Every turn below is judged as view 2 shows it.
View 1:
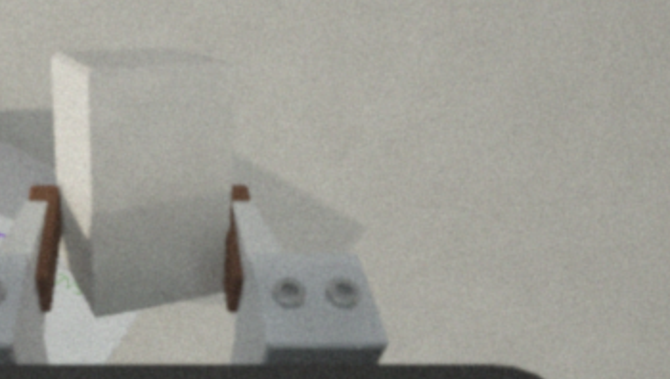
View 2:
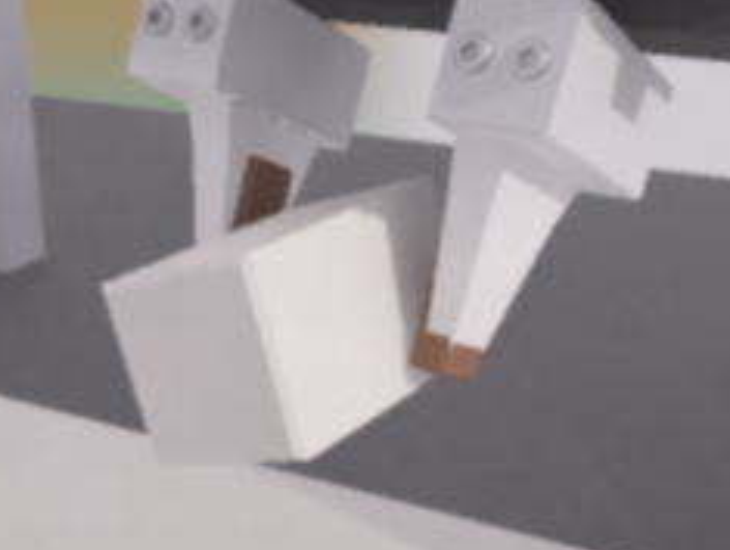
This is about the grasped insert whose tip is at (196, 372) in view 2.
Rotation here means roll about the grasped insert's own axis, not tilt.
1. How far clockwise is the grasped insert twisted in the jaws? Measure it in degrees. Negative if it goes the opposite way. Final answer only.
-20
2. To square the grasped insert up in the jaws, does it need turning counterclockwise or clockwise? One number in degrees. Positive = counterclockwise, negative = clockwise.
-20
